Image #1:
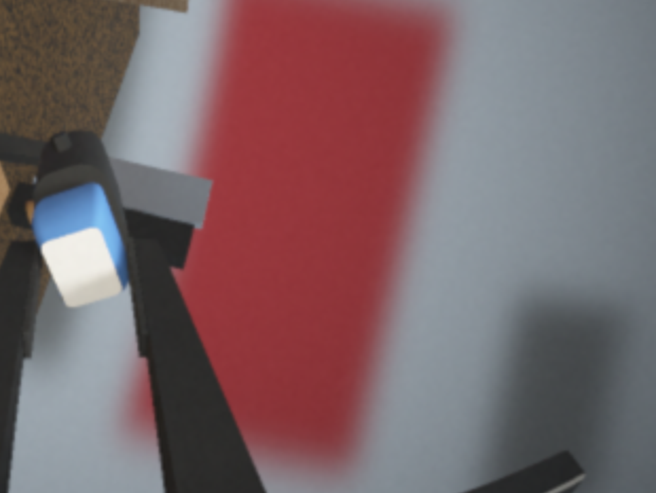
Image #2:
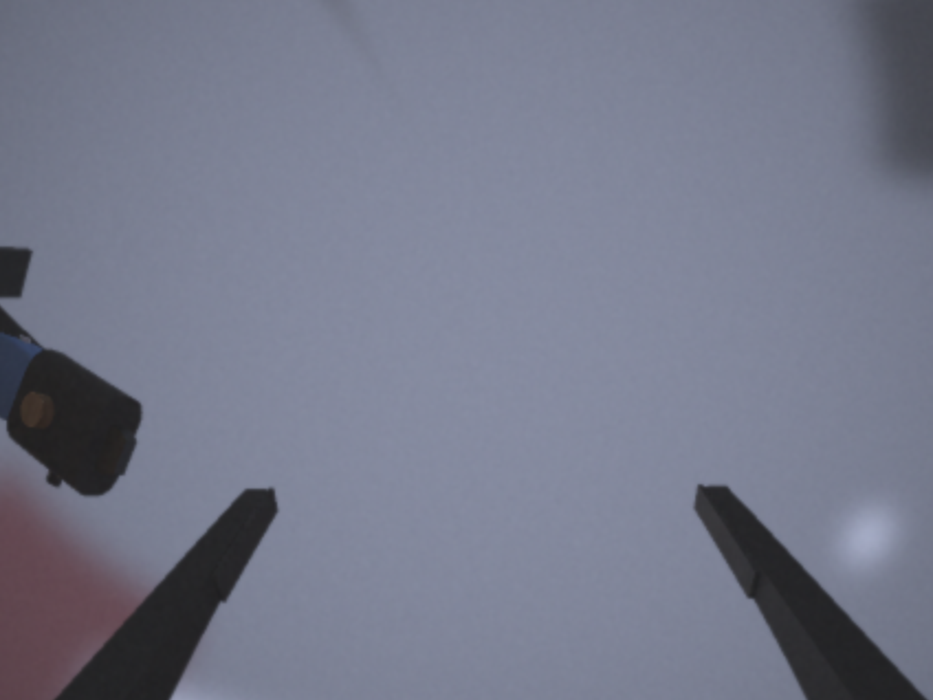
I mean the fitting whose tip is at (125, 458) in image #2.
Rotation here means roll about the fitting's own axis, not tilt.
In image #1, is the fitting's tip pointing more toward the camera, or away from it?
away
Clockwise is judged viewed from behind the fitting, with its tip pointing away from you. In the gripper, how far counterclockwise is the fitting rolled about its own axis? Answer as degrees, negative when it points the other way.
19
